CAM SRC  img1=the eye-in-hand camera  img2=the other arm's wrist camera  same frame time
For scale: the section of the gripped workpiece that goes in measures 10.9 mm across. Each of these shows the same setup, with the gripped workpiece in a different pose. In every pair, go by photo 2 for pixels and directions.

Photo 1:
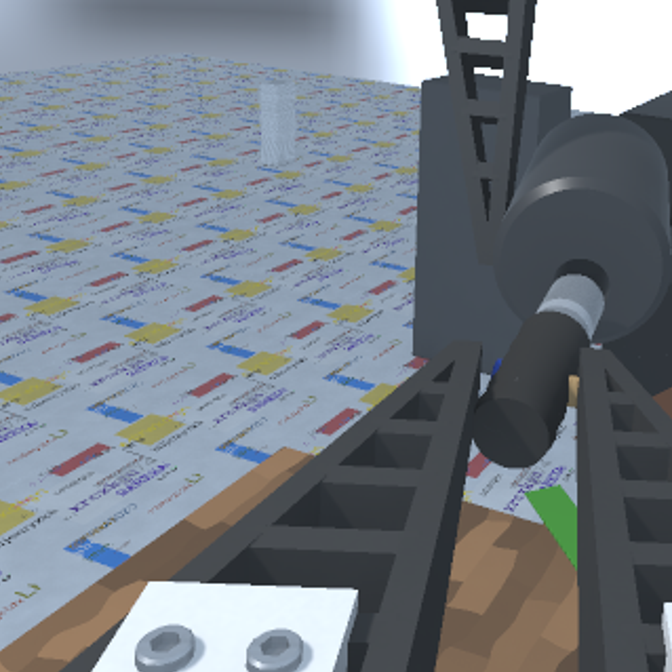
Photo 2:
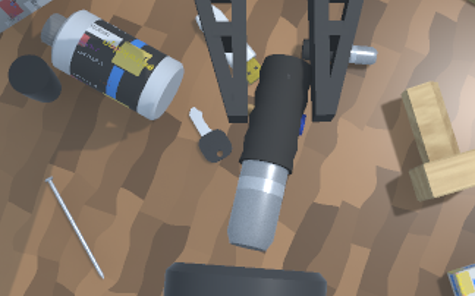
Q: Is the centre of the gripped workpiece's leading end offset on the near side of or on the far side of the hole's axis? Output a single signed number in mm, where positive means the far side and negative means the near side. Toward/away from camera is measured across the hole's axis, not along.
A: -0.1
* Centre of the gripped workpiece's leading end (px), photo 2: [247, 247]

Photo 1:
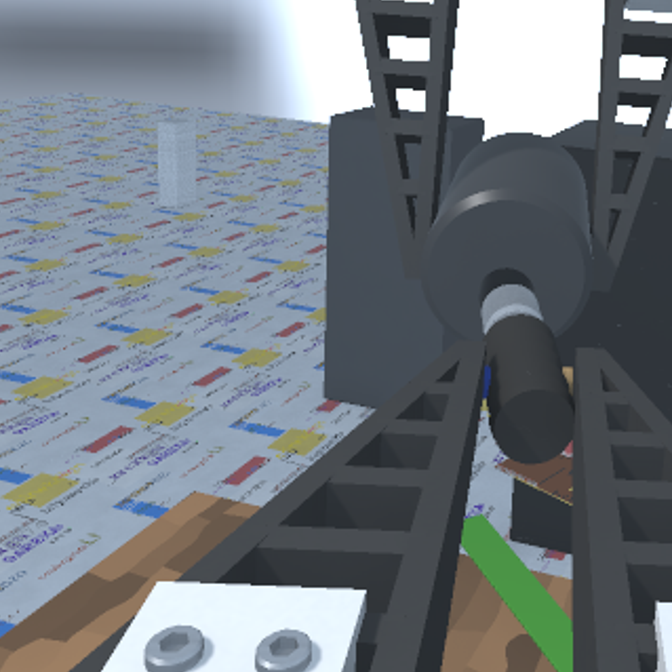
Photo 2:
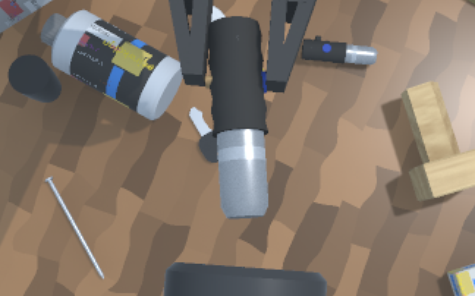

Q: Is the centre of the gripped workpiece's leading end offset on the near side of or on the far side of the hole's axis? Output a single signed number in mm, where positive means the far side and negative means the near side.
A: -2.2
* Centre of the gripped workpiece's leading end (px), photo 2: [245, 217]

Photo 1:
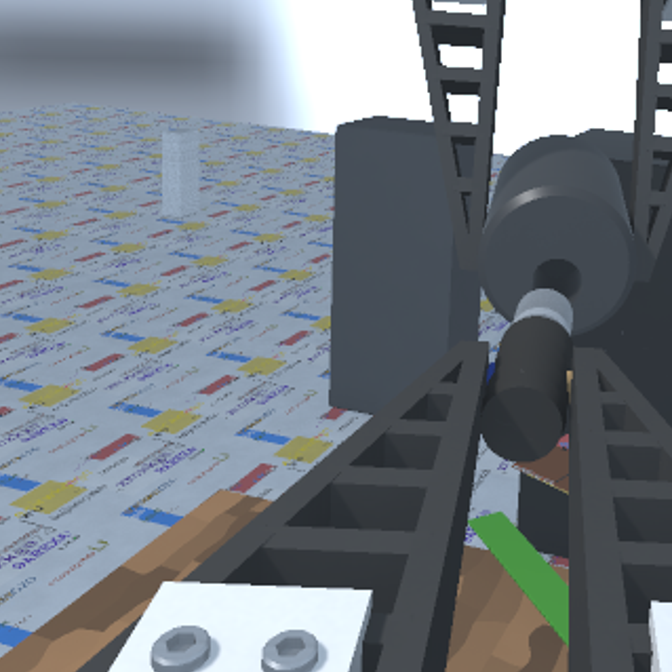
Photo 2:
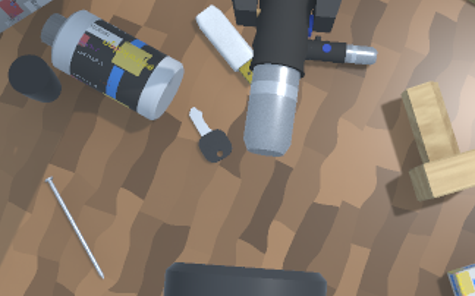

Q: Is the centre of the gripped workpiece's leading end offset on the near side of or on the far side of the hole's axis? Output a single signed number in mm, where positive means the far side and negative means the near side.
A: -3.9
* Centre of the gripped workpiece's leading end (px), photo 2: [265, 152]

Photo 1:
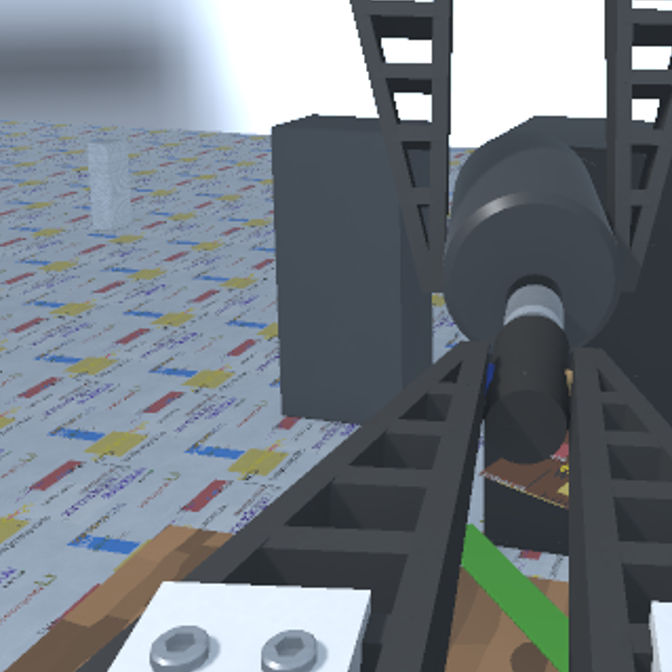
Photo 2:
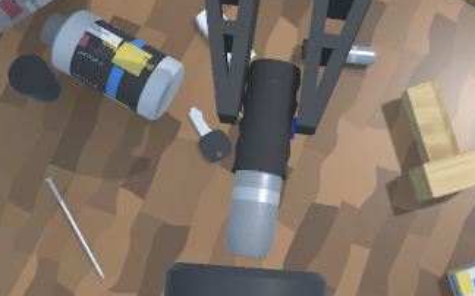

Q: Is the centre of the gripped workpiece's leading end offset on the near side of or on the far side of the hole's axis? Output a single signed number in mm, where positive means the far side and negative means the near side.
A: 0.0
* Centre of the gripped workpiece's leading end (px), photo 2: [246, 256]
